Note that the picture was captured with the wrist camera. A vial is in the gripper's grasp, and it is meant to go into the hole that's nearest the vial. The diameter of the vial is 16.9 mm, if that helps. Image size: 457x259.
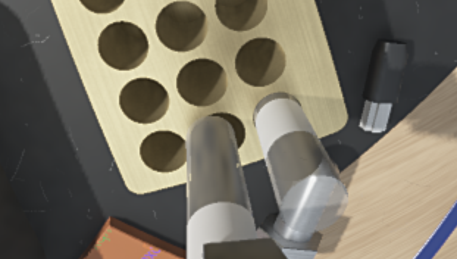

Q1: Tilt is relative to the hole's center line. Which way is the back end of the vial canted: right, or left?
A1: It's canted right.

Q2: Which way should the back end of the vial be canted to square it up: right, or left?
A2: It should be canted left.

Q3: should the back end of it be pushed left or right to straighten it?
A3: left

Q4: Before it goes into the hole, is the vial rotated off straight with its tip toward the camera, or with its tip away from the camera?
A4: It's rotated with its tip toward the camera.

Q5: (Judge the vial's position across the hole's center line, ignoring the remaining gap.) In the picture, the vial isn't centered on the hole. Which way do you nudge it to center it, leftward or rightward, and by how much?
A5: Rightward, 3.7 mm
